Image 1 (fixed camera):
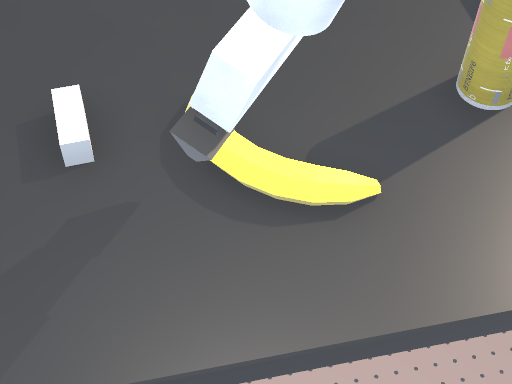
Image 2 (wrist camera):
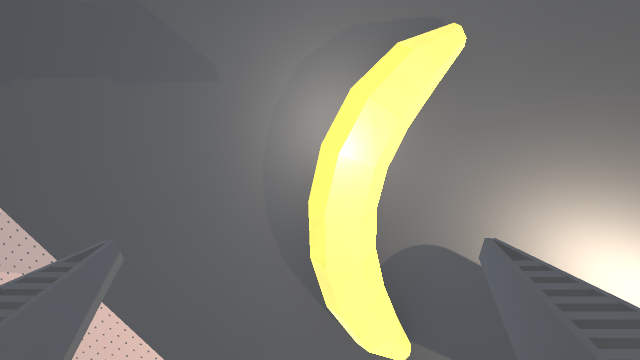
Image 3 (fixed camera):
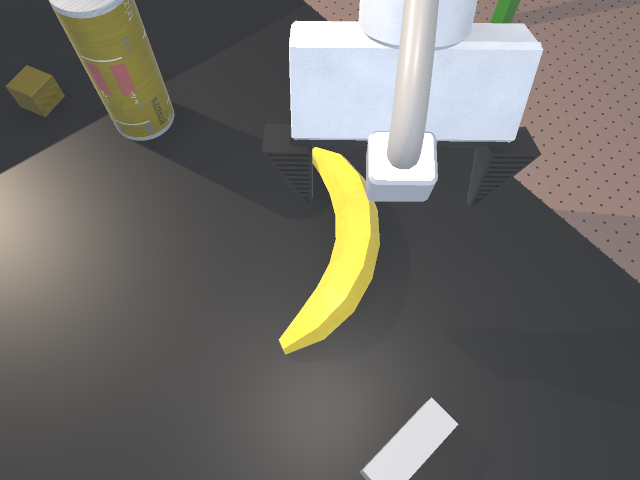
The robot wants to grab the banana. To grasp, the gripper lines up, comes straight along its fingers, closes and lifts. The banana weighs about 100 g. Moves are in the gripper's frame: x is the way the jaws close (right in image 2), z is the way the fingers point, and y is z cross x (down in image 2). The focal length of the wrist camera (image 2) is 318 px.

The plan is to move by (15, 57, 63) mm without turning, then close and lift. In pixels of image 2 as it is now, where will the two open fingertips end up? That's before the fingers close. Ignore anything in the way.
(249, 244) and (435, 243)

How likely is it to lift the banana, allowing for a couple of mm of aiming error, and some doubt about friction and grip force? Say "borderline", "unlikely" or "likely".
likely
